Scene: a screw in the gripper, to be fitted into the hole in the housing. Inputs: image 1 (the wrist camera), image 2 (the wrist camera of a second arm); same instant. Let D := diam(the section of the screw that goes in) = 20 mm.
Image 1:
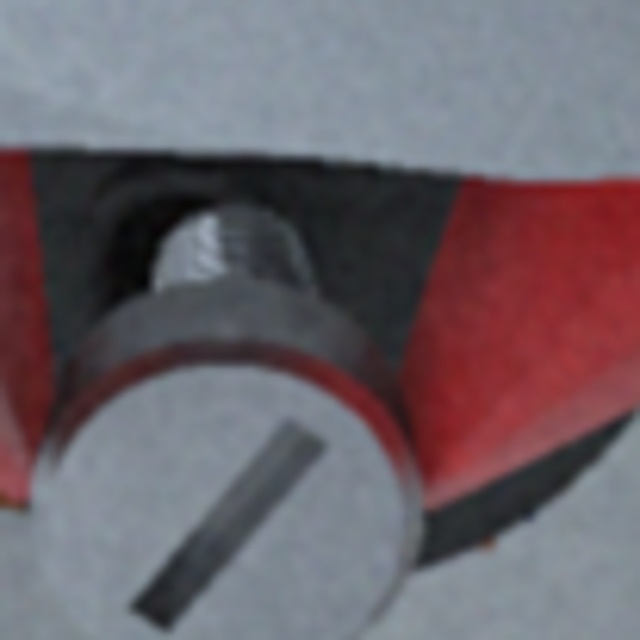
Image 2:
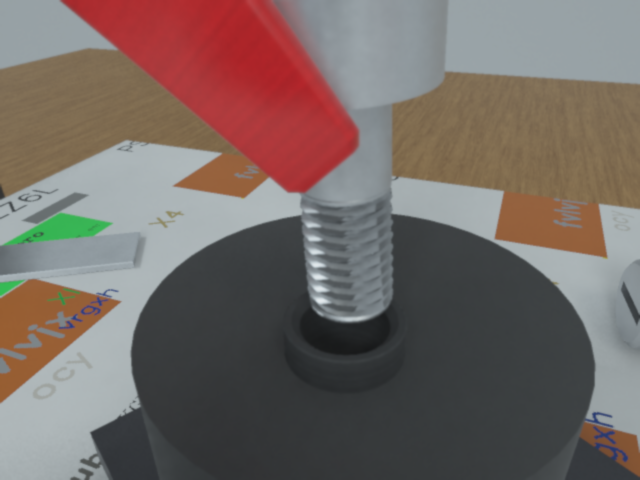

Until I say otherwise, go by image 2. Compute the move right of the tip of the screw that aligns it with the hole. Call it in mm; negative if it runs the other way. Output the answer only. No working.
-1.3
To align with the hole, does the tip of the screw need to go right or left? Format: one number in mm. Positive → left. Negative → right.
+1.3
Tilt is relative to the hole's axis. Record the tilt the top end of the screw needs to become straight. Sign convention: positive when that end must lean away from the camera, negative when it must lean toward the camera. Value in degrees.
2°
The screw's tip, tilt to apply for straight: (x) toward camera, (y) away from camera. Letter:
x
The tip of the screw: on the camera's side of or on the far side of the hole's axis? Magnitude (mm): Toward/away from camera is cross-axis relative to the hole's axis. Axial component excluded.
6.8 mm to the far side
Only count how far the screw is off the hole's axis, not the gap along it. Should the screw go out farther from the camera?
No
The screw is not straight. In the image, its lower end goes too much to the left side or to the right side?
right
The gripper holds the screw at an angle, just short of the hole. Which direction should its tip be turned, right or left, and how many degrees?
Left, 3 degrees
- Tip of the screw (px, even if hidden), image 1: (235,274)
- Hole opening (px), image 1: (181,273)
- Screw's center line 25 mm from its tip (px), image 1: (232,348)
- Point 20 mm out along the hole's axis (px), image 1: (181,339)
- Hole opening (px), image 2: (344,318)
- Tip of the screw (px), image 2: (350,297)
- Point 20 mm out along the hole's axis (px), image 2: (345,241)
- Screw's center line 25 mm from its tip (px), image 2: (345,204)
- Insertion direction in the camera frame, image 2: [0.01, 0.87, 0.50]
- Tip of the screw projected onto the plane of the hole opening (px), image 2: (350,300)
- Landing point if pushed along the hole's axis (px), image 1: (235,271)
